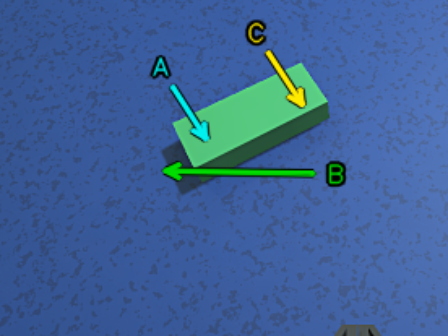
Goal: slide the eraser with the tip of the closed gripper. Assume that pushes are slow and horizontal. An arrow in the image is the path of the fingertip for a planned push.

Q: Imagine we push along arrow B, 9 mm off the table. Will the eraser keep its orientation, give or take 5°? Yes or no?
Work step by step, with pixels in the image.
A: The push goes from (312, 173) to (166, 170).
In the image, it goes mostly left.
The center of mass is at (253, 120).
The push's line passes below the center of mass.
Pushing left, below the center of mass, turns it clockwise.
Answer: No
